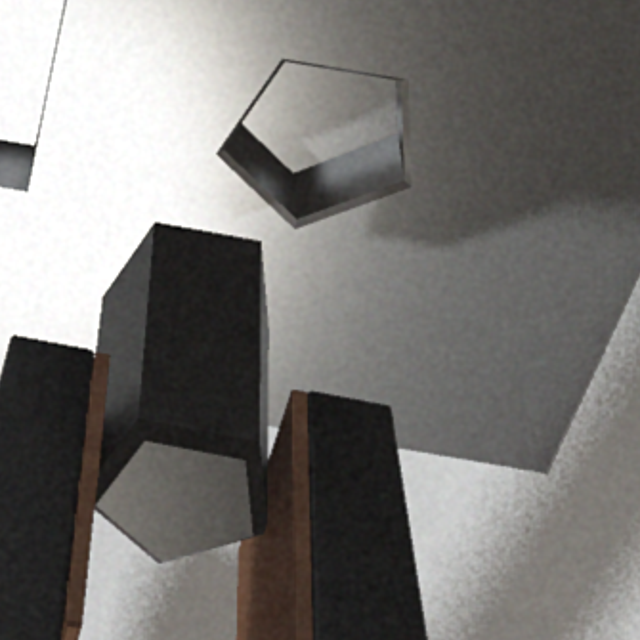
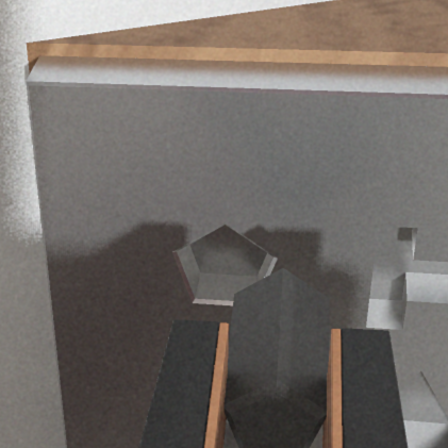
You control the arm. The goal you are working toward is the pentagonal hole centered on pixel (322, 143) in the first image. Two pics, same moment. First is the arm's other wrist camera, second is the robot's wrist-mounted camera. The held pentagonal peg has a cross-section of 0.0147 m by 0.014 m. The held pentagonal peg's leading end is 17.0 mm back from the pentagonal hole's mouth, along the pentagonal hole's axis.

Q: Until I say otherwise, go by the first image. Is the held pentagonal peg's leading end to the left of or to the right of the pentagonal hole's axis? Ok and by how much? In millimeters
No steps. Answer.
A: Left, 11.9 mm
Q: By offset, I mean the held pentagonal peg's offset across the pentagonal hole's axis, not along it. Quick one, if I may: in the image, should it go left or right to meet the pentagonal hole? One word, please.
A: right
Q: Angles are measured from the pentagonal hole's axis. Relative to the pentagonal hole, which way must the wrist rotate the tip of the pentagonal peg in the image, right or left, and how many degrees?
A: Left, 2 degrees
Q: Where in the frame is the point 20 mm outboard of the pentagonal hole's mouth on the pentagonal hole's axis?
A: (333, 270)
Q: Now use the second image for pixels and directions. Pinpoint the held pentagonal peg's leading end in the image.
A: (281, 304)
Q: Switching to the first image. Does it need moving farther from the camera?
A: No.
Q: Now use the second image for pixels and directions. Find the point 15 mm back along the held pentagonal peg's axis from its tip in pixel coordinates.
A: (277, 364)
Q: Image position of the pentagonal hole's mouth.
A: (224, 269)
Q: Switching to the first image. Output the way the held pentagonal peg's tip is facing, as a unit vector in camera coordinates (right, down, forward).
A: [0.15, -0.63, 0.76]
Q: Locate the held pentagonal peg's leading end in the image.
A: (191, 282)
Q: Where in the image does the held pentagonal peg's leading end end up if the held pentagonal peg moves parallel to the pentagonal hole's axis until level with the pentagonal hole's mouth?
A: (191, 176)
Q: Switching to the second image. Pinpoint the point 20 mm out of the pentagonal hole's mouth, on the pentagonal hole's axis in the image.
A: (211, 339)
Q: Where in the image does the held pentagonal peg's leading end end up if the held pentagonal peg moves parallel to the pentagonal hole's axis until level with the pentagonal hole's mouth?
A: (287, 245)
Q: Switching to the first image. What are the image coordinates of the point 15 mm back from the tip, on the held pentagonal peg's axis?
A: (185, 389)
